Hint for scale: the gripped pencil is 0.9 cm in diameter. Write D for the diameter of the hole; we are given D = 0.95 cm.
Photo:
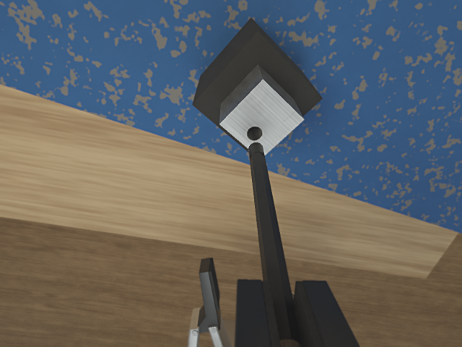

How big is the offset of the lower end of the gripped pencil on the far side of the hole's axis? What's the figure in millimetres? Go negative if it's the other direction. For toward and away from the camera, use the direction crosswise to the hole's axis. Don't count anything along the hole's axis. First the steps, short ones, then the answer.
Leading end at (255, 148), hole at (254, 133)
Gap along the axis ≈ 11.0 mm
Pushed straight in, it lands at (254, 140)
Its miss has a component of 6.5 px away from the camera
Scale that way ≈ 1.45 px/mm
Offset = 6.5 / 1.45 = 4.5 mm
So: 4.5

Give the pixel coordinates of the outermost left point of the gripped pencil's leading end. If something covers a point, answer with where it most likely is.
(250, 149)

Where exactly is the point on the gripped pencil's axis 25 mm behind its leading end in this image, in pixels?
(258, 169)

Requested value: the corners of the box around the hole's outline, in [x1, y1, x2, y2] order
[247, 126, 262, 140]

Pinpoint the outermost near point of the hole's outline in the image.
(253, 126)

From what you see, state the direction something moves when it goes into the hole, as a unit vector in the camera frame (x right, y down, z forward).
[-0.01, -0.51, 0.86]

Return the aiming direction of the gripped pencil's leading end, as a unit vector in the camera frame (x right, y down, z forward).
[-0.01, -0.51, 0.86]

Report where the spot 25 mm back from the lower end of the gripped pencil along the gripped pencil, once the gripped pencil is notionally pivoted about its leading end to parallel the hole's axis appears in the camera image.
(258, 169)

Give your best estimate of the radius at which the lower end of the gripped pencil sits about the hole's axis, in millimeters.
4.6

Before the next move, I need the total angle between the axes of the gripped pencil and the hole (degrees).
0
